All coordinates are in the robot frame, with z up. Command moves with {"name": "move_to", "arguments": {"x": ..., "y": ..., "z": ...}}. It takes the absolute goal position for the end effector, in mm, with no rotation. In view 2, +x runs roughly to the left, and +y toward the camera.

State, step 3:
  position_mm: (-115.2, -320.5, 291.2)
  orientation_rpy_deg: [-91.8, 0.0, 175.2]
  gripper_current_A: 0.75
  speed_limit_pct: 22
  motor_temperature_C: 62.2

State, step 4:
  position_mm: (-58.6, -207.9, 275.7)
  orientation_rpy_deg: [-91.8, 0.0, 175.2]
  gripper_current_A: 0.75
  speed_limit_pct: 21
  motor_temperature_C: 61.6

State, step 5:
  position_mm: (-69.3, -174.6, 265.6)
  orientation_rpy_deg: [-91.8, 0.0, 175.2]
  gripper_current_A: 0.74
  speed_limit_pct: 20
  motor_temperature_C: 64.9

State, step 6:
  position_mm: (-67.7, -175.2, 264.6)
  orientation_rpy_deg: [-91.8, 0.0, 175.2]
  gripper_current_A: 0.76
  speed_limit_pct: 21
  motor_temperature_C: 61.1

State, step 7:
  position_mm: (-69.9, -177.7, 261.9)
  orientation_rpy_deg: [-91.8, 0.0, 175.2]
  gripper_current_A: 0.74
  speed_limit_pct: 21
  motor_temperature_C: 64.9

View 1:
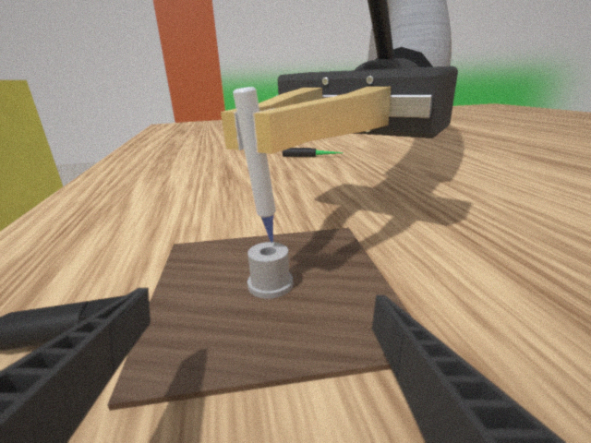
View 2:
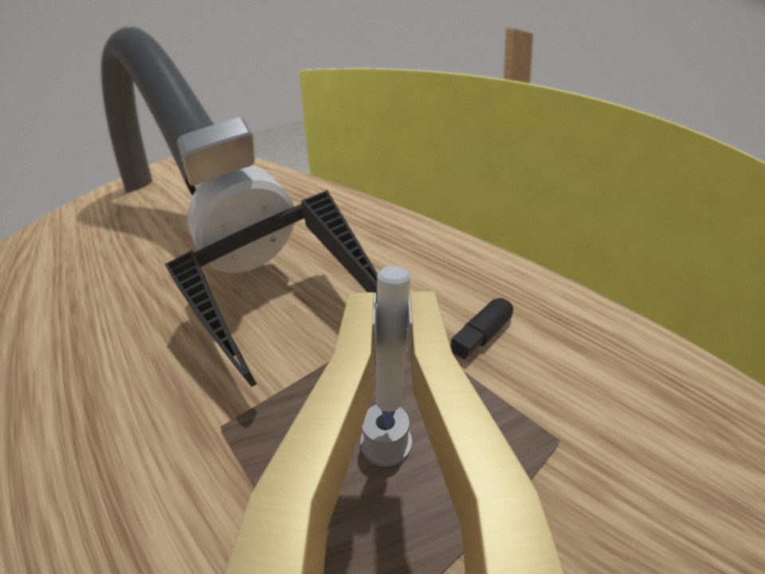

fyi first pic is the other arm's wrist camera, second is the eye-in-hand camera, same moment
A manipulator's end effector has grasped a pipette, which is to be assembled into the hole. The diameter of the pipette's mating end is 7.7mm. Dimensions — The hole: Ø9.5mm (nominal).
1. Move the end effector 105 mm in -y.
{"name": "move_to", "arguments": {"x": -69.9, "y": -282.7, "z": 261.9}}
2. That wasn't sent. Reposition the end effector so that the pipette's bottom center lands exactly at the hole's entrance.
{"name": "move_to", "arguments": {"x": -69.2, "y": -183.2, "z": 258.7}}
